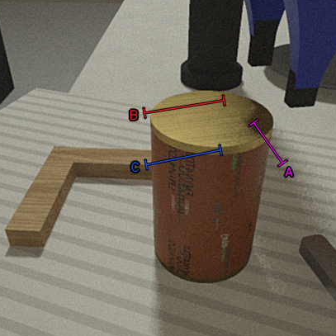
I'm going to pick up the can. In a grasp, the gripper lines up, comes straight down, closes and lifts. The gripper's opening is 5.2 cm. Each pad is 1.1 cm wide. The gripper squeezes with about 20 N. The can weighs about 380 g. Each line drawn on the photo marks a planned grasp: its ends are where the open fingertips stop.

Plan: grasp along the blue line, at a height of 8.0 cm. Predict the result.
A finger hits the can on the way in.
